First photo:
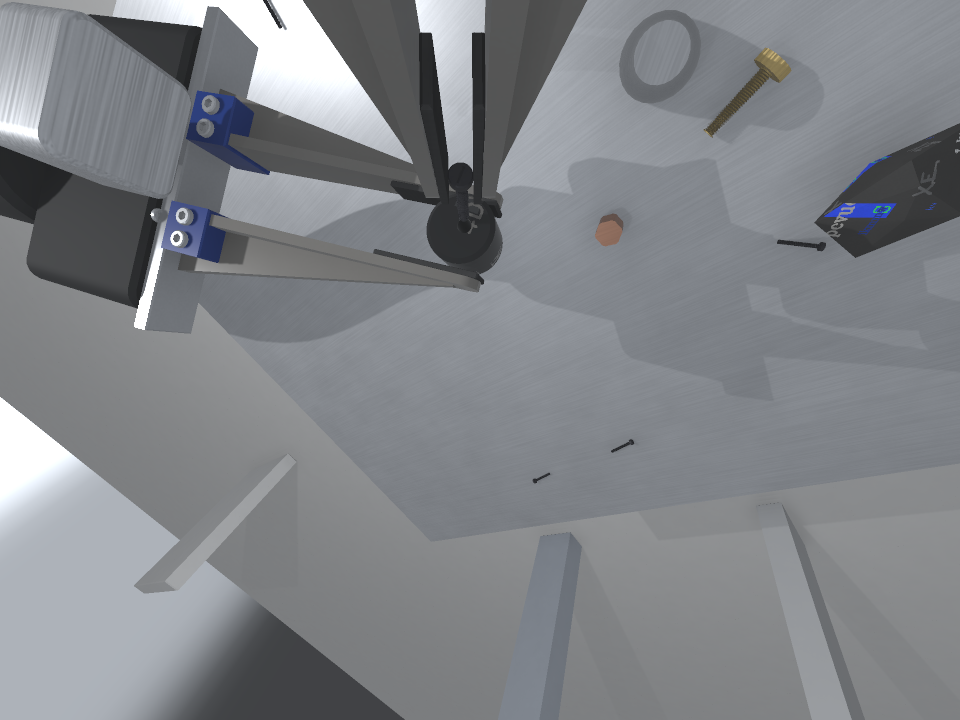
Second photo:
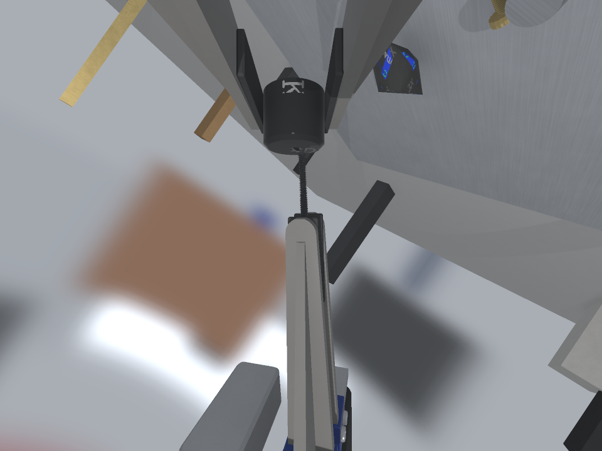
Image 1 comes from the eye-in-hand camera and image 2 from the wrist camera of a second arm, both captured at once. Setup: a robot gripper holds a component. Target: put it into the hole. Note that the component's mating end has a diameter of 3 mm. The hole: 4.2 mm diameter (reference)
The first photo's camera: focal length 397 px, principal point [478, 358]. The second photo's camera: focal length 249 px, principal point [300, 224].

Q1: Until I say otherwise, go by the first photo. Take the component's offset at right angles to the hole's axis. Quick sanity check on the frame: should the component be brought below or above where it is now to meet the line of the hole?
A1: Below
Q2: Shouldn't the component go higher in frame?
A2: No
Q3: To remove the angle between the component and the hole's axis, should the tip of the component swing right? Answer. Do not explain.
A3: Yes
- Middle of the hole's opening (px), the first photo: [464, 225]
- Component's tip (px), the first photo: [463, 216]
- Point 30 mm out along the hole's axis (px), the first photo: [433, 179]
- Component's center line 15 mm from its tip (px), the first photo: [462, 195]
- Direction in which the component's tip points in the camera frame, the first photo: [-0.01, -0.01, 1.00]
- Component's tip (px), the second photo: [301, 153]
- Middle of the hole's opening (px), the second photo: [295, 149]
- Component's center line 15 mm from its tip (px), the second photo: [303, 196]
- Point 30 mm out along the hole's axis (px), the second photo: [295, 235]
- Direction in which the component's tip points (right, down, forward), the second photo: [-0.05, -0.98, -0.20]
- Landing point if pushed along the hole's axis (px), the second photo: [301, 148]
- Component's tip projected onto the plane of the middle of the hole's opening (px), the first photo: [465, 218]
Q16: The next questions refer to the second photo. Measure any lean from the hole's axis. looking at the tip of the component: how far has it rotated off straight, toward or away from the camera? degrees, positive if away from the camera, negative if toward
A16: -11°
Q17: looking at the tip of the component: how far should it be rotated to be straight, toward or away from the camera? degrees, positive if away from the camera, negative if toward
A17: +11°
